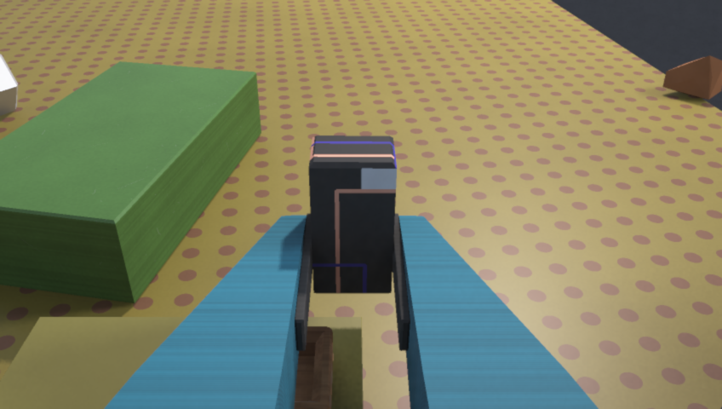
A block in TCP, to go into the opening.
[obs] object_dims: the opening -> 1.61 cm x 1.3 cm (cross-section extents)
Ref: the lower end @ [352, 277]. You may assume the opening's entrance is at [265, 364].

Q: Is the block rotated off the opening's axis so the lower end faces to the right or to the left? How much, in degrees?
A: 0°

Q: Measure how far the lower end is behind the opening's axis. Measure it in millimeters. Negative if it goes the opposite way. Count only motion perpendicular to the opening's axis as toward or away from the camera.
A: +18.5

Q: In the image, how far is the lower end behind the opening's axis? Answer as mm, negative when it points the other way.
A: +18.5
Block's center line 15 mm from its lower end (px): [352, 211]
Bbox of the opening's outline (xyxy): [209, 336, 315, 394]
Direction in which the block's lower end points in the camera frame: [-0.01, 0.85, 0.53]
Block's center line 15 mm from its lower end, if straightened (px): [352, 211]
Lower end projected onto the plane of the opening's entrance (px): [352, 287]
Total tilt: 0°
